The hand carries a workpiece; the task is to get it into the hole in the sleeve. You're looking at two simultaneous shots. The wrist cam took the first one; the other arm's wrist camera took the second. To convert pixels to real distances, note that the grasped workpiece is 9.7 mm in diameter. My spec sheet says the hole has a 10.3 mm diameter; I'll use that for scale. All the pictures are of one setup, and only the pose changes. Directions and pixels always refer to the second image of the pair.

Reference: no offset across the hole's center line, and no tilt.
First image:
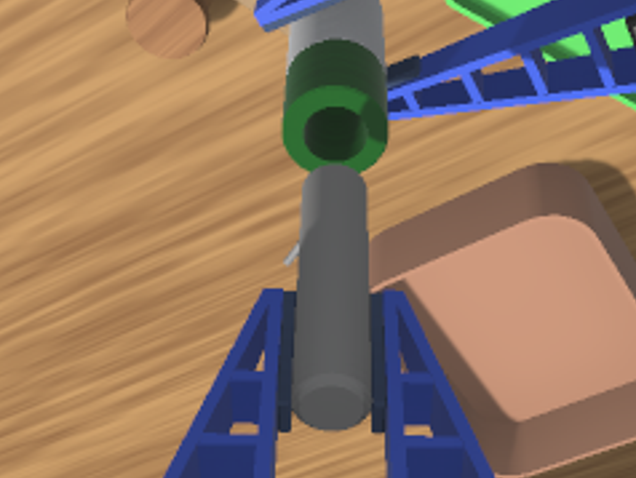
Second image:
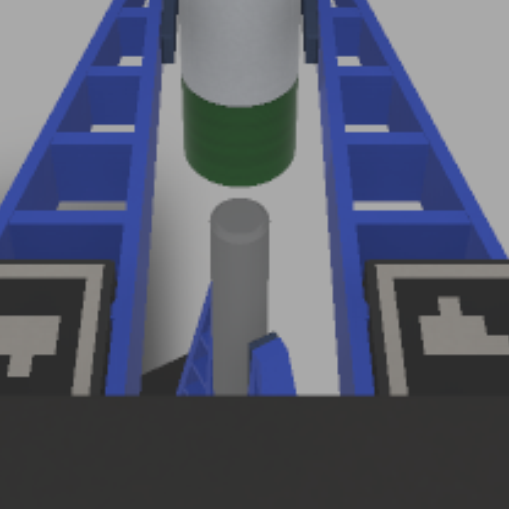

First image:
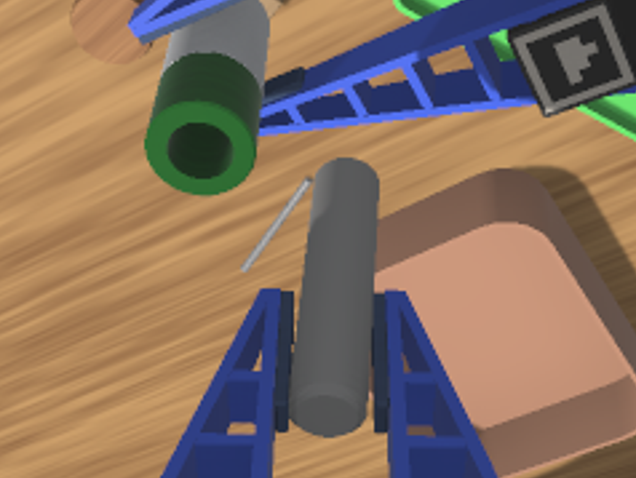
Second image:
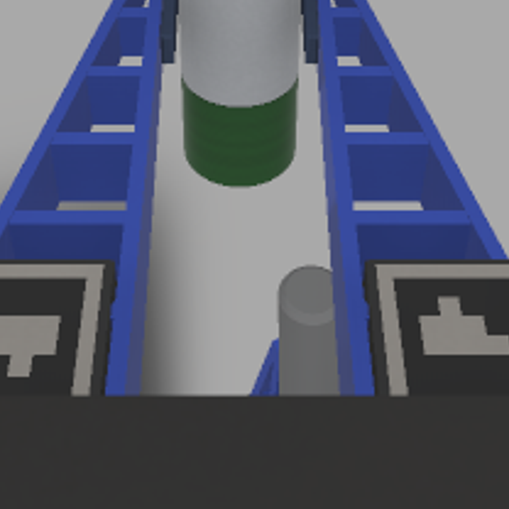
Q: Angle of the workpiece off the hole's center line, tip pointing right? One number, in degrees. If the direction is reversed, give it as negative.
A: -1
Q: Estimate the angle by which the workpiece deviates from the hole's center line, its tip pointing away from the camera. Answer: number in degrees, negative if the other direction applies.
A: -4

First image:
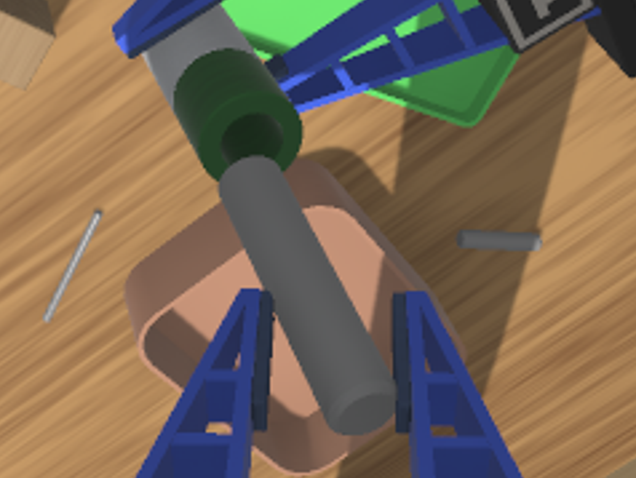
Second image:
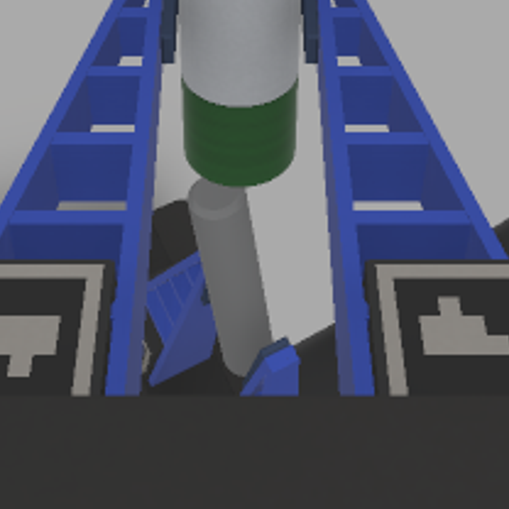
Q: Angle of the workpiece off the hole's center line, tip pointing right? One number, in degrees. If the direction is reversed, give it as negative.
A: -7
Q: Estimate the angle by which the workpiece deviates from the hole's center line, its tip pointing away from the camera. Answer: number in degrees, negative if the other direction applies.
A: -3

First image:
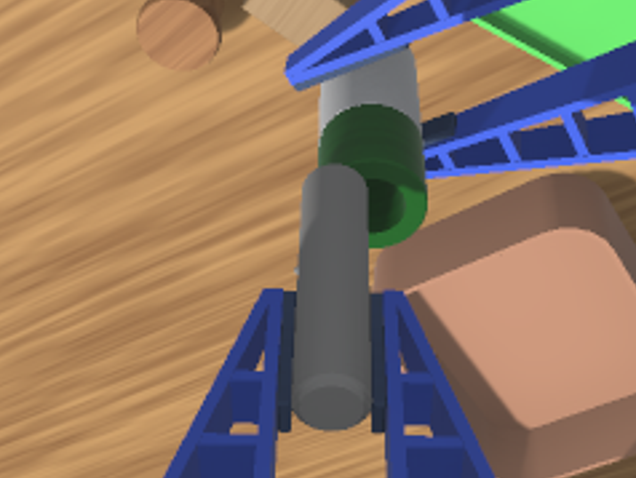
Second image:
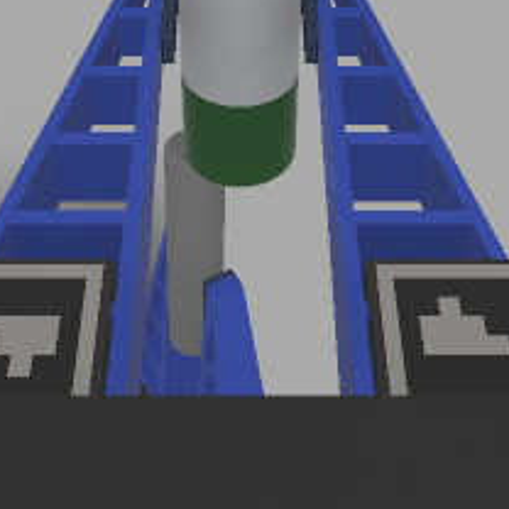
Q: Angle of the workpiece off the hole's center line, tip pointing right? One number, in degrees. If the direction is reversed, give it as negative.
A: 1
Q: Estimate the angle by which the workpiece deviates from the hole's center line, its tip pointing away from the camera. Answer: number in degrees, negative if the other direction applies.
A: 0

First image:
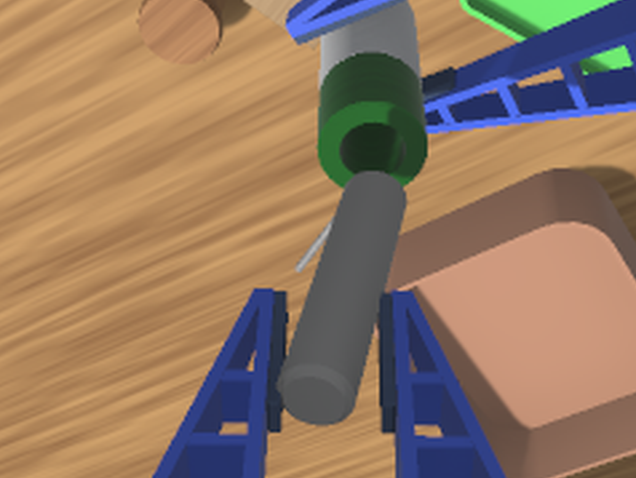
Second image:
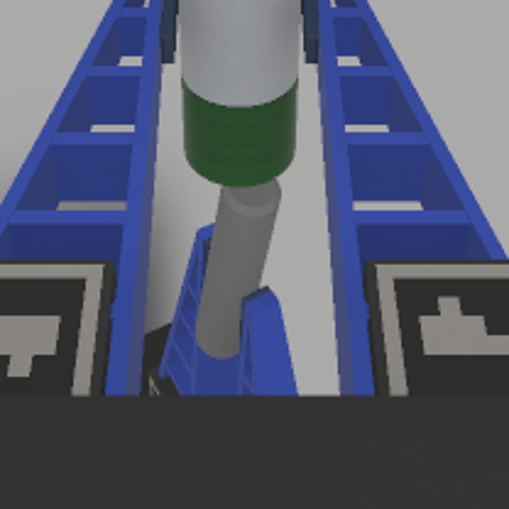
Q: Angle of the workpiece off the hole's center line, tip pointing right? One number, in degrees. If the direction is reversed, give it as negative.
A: 7
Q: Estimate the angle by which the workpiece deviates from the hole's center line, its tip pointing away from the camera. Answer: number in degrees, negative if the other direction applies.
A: -8
